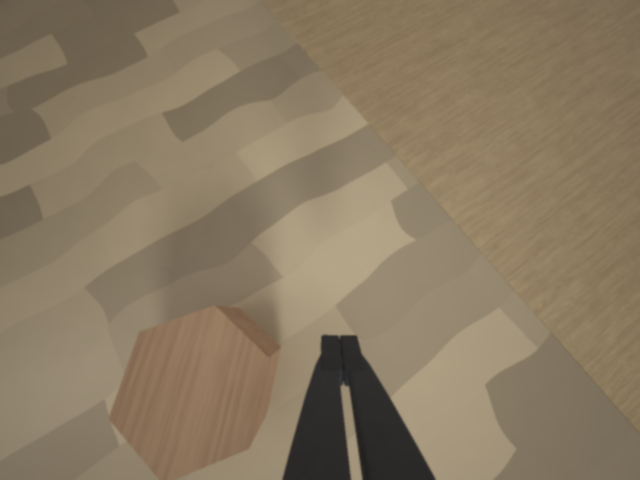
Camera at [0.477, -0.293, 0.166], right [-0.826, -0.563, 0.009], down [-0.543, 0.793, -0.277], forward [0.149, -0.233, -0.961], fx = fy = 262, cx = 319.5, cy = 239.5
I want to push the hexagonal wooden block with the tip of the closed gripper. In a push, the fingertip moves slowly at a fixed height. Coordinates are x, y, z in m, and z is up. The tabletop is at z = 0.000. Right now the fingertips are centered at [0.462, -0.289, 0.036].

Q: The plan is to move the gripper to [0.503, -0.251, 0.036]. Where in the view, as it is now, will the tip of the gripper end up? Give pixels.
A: [218, 360]

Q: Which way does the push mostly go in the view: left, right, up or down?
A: left

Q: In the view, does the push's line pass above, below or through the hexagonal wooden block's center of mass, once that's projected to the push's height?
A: Above it

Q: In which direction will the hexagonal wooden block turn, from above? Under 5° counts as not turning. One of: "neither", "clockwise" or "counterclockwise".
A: counterclockwise

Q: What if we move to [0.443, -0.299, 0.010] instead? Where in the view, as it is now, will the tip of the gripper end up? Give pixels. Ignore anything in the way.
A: [375, 341]

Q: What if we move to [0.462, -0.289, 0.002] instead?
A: [334, 336]
